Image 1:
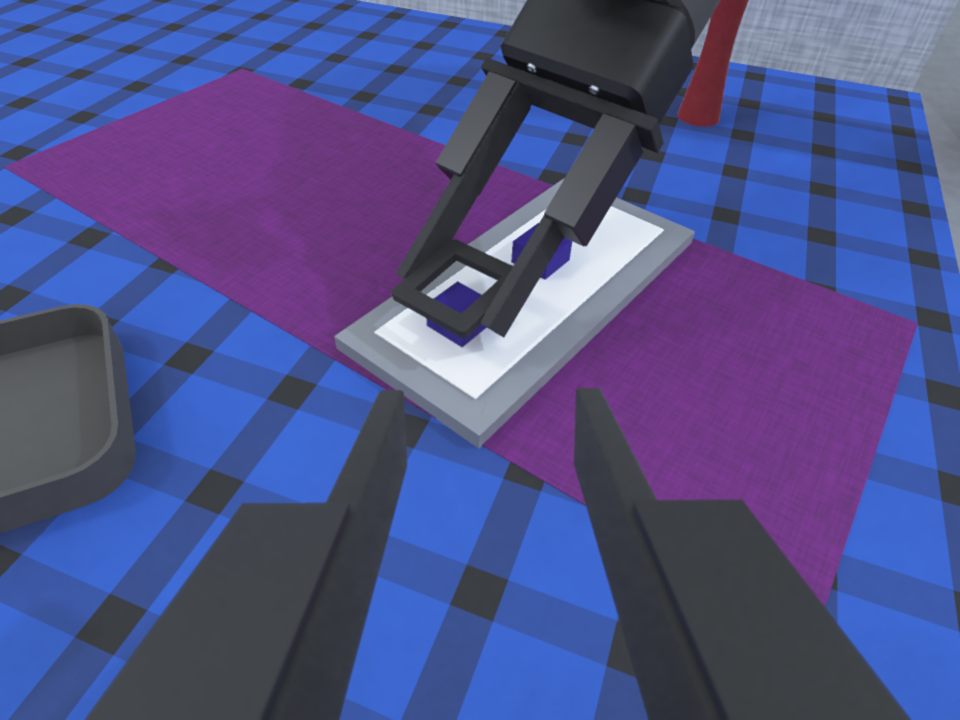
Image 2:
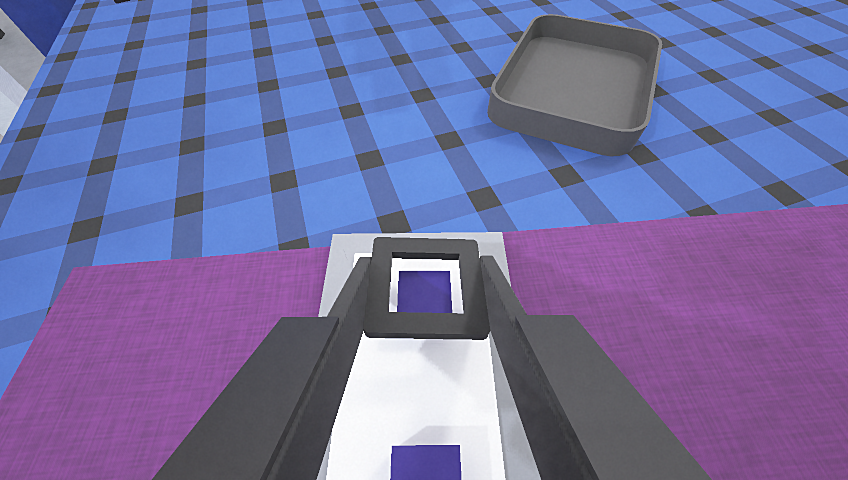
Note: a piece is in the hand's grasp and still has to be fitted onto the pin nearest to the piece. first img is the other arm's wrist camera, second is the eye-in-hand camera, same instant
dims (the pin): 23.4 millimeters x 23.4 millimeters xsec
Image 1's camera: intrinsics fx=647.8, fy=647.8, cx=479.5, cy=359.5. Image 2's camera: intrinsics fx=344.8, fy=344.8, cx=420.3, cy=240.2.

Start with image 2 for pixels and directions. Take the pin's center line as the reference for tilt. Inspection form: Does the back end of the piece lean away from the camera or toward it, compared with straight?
The back end leans 7° away from the camera.
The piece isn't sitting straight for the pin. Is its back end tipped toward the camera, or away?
Away
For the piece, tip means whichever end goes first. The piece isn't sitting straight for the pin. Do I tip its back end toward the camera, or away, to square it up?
Toward
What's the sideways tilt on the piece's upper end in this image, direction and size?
Right, 4°
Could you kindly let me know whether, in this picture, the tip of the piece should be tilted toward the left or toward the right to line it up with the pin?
The tip should be tilted toward the right.
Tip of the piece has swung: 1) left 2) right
1
